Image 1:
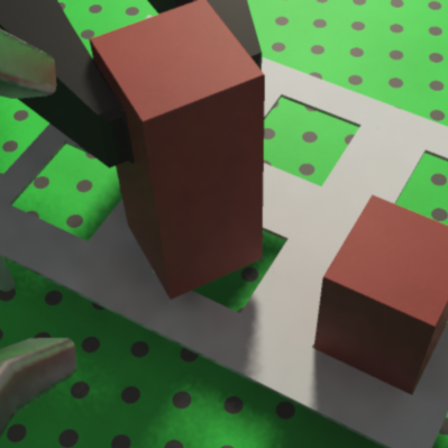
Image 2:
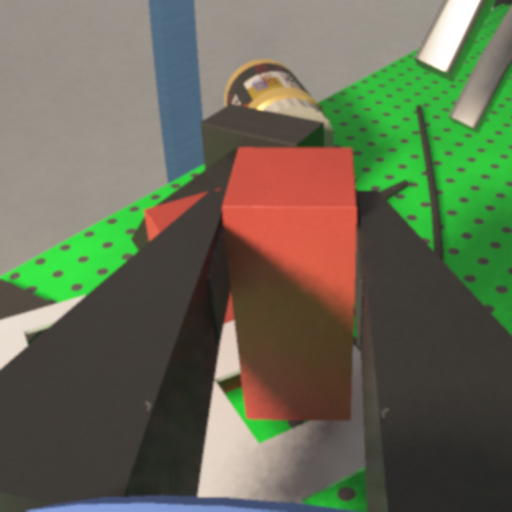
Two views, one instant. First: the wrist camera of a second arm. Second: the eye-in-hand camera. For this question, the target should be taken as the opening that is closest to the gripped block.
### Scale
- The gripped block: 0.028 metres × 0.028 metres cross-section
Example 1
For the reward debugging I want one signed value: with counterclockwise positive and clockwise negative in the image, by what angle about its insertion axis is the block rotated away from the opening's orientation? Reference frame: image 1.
-33°
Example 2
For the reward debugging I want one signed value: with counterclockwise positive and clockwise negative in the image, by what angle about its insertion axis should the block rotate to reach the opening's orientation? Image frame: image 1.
33°
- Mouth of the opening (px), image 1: [220, 254]
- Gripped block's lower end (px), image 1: [194, 242]
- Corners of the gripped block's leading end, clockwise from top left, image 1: [128, 226], [215, 189], [262, 258], [170, 300]
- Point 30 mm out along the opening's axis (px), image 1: [217, 188]
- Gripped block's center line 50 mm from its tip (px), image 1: [181, 116]
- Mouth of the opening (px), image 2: [278, 392]
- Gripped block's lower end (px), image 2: [300, 383]
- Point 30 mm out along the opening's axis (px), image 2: [273, 317]
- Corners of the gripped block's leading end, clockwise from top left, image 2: [255, 349], [348, 350], [350, 421], [246, 419]
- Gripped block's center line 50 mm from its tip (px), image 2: [294, 241]
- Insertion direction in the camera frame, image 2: [0.00, 0.91, 0.41]
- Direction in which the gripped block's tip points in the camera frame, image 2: [0.00, 0.91, 0.41]
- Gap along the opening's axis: 7.0 mm
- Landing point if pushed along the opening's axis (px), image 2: [301, 399]
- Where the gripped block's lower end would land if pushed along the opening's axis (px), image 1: [195, 256]
